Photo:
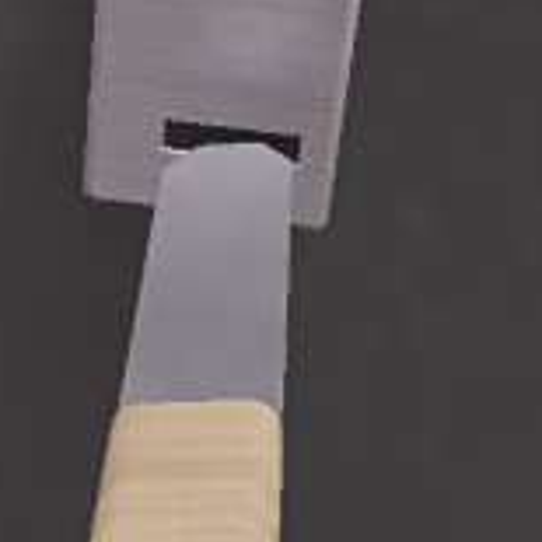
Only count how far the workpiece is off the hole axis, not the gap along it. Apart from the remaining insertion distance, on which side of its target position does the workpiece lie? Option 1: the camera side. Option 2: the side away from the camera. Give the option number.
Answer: 1
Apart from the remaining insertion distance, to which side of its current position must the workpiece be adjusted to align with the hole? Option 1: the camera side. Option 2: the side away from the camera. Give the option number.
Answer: 2
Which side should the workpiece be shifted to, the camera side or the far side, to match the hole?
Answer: The far side, 5.8 mm.
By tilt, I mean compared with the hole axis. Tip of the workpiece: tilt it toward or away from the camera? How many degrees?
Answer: Away, 7.0°
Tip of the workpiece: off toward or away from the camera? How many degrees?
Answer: Toward, 7.0°
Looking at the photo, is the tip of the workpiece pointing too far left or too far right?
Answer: It's pointing too far left.
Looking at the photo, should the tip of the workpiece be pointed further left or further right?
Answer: It should be pointed further right.
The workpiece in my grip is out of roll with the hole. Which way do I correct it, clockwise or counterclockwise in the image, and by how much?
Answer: Clockwise, by 10.9°.
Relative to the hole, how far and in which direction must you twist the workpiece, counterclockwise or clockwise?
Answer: Twist it 10.9° clockwise.
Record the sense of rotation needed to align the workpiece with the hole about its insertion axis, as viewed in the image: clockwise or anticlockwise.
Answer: clockwise
